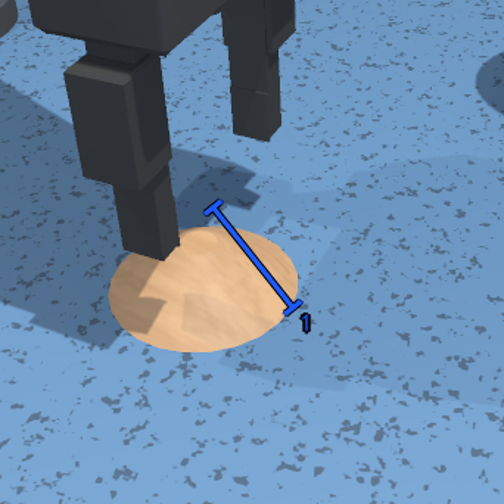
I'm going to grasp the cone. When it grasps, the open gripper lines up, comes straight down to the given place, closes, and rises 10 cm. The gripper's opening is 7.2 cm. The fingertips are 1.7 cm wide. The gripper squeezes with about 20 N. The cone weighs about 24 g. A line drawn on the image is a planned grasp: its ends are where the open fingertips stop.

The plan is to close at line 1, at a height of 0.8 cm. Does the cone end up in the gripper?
No
